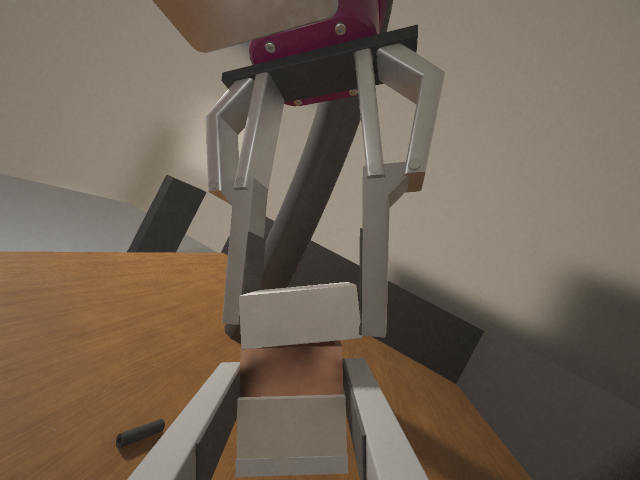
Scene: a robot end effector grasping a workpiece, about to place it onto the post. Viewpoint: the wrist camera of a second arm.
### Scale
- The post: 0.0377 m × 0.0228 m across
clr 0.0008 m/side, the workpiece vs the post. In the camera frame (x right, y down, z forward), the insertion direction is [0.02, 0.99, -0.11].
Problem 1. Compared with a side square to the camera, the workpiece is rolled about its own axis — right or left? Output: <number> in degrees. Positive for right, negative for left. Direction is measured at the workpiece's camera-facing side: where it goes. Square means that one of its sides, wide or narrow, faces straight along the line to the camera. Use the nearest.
-5
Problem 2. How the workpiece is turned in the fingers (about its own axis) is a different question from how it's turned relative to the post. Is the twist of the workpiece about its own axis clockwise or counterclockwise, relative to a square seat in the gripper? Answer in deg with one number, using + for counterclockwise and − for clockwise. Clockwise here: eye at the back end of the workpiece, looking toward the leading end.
17
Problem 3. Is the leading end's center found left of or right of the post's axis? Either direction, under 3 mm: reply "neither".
right
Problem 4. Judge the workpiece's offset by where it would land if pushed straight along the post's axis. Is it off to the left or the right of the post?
right
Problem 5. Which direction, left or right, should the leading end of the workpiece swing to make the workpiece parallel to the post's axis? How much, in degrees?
left, 4°
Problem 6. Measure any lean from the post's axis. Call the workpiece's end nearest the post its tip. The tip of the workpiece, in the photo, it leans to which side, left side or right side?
right
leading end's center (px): [304, 334]
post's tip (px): [294, 339]
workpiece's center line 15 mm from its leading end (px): [301, 297]
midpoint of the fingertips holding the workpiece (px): [301, 327]
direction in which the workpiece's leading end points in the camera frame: [0.09, 0.99, -0.13]
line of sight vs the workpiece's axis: 77°
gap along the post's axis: 1.9 mm
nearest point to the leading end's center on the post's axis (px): [294, 334]
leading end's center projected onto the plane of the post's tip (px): [304, 338]
